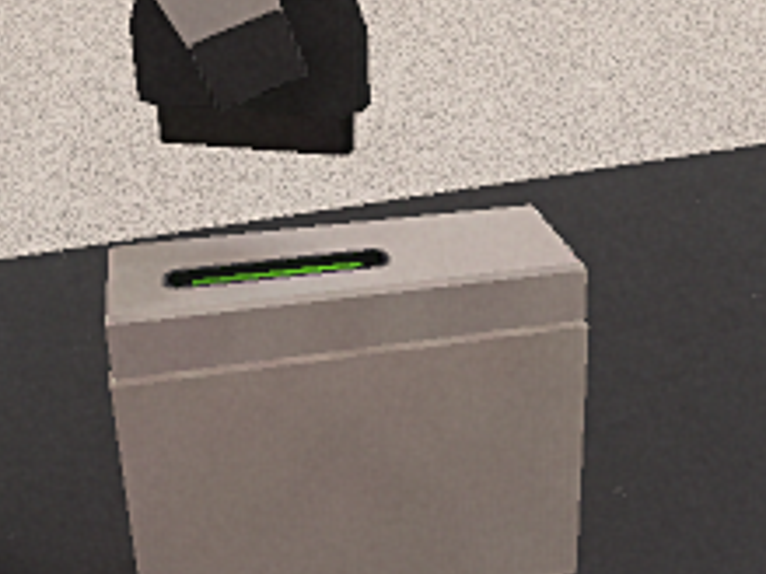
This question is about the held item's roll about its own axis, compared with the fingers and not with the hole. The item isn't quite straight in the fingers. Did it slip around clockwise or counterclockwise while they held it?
It slipped around clockwise, 27 degrees.
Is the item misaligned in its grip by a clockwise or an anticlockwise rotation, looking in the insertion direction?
Clockwise
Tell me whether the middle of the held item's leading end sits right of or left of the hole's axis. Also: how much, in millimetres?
left, 1.8 mm
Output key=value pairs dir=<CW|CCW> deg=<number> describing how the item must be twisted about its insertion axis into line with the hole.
dir=CCW deg=27
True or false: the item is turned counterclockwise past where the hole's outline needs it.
False
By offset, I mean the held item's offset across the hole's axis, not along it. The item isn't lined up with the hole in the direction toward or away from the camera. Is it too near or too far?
Too far
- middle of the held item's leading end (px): (257, 145)
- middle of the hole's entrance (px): (278, 268)
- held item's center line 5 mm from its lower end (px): (254, 115)
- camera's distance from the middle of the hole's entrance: 17.9 cm
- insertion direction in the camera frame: [-0.01, 0.91, 0.41]
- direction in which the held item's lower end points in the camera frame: [-0.01, 0.91, 0.41]
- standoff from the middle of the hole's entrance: 15.1 mm
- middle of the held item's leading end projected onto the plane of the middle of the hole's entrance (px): (263, 230)
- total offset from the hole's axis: 15.6 mm
